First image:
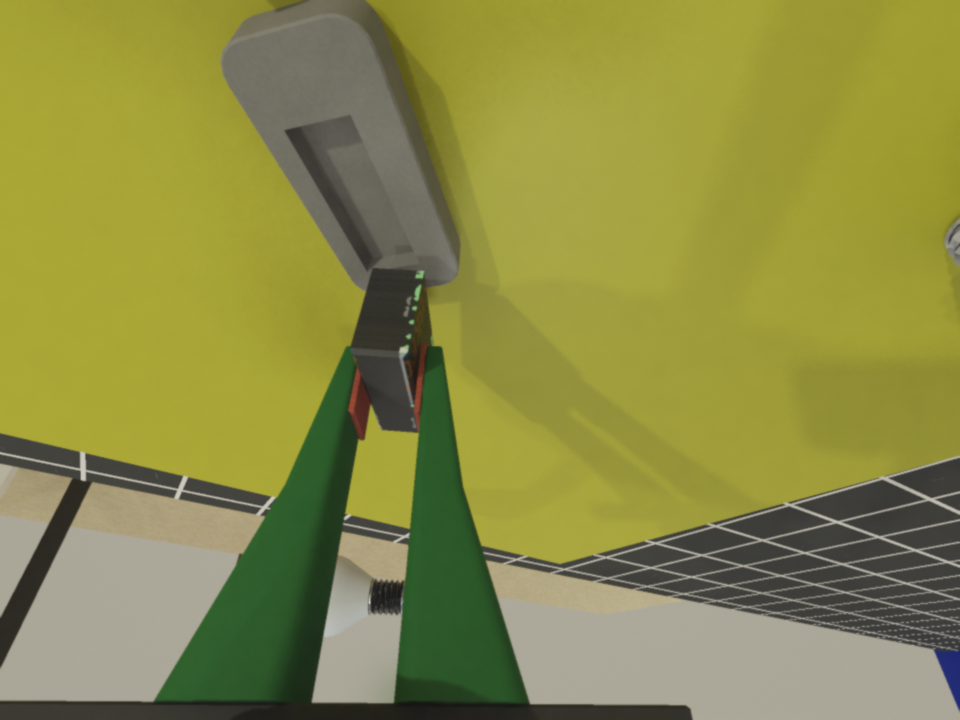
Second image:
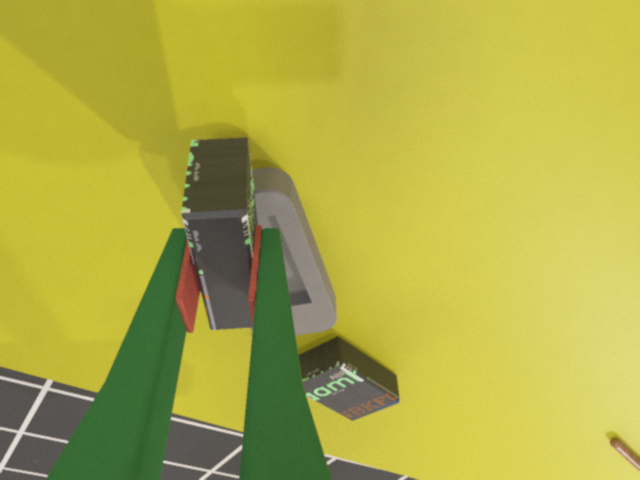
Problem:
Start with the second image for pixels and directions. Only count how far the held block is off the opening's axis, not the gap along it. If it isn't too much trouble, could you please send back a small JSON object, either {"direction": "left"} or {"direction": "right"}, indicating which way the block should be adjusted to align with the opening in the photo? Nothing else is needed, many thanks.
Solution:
{"direction": "right"}
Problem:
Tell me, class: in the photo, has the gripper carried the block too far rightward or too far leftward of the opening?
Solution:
It has carried it too far leftward.
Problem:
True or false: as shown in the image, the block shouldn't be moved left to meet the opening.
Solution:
True
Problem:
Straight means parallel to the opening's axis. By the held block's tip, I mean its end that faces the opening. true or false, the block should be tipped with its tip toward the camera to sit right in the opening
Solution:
true
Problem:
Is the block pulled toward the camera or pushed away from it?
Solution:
pulled
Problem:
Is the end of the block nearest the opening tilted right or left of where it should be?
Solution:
left
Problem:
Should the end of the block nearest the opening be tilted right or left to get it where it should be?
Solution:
right
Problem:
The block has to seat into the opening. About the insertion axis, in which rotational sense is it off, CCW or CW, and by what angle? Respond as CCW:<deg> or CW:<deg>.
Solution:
CW:13.5
